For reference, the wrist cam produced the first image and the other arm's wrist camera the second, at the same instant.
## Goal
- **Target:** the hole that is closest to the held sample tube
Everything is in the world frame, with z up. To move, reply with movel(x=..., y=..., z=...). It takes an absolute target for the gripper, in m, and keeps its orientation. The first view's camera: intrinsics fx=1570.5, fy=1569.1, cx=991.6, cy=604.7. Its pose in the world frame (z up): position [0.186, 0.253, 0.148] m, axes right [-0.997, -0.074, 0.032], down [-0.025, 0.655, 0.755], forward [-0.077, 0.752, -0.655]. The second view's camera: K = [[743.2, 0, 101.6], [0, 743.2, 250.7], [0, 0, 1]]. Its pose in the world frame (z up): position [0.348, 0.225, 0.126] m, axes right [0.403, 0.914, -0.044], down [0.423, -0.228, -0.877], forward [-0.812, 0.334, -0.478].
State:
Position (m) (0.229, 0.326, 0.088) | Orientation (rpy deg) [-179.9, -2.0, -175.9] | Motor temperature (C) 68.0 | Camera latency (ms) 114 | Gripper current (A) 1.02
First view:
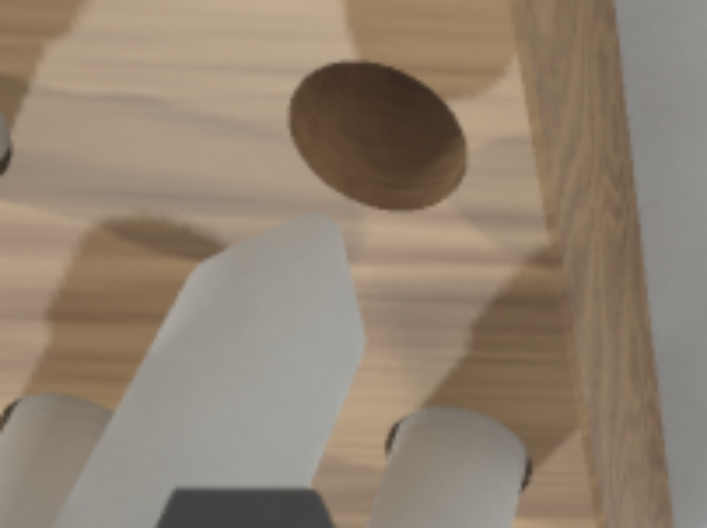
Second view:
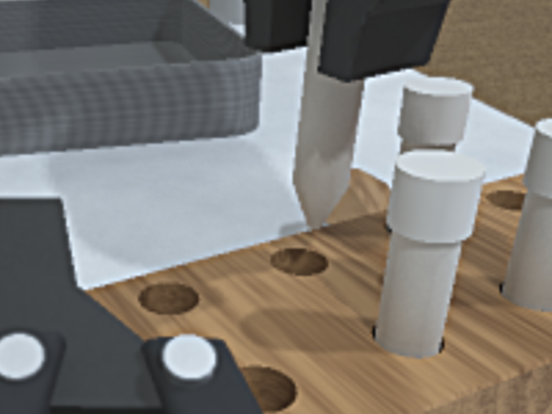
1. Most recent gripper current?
1.02 A

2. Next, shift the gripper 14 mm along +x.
movel(x=0.243, y=0.326, z=0.088)
